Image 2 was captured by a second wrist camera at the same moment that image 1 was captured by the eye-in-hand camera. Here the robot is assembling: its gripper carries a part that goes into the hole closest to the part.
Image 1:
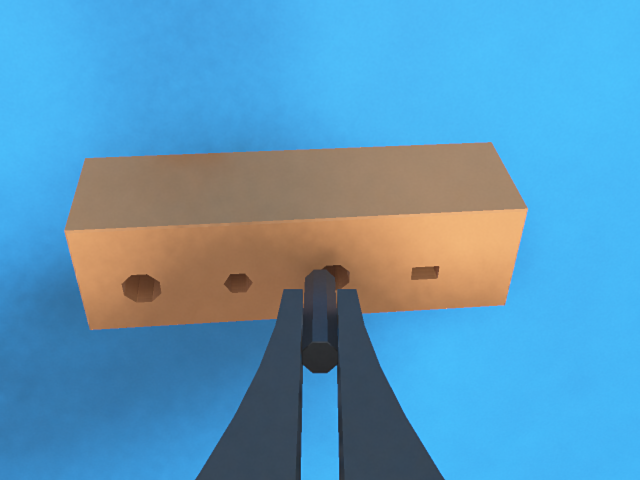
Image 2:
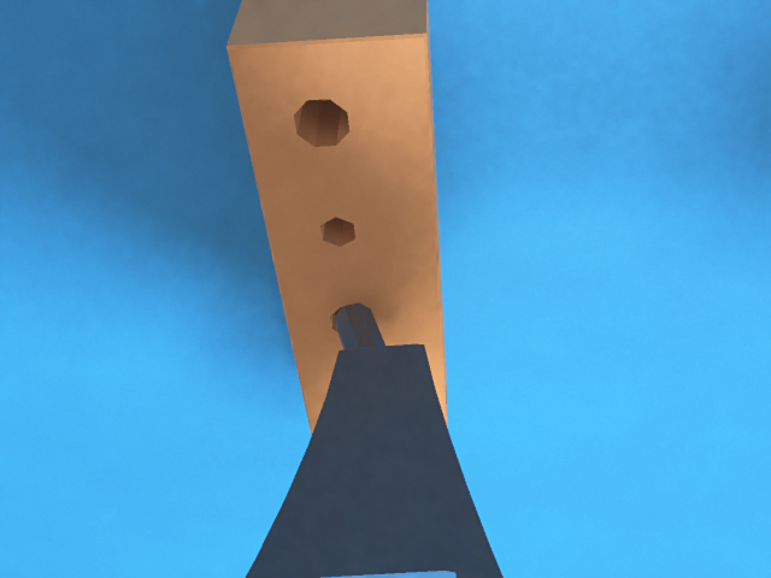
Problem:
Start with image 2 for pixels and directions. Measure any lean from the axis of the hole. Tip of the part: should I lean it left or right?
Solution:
Right.
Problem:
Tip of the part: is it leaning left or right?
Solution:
Left.
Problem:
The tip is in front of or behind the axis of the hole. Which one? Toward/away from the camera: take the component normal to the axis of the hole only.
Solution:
in front
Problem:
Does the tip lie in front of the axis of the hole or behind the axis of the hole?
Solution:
in front
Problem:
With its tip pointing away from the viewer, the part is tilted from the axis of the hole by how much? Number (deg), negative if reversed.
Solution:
9
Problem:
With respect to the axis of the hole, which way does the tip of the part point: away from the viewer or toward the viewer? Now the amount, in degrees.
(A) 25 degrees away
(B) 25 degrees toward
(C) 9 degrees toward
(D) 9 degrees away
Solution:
D
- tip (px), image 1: [319, 283]
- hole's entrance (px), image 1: [332, 278]
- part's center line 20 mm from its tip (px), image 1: [319, 327]
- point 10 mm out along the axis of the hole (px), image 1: [338, 309]
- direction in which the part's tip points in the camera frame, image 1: [0.00, -0.37, 0.93]
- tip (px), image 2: [353, 318]
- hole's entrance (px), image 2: [351, 321]
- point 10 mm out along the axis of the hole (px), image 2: [348, 362]
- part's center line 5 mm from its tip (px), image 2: [359, 335]
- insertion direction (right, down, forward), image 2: [0.03, -0.67, 0.74]
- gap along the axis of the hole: 2.2 mm
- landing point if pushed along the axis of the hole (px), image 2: [353, 309]
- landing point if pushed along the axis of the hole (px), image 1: [318, 276]
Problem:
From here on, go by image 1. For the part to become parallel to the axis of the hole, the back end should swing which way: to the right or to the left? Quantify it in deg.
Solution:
right, 3 degrees
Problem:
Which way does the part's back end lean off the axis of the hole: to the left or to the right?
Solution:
left
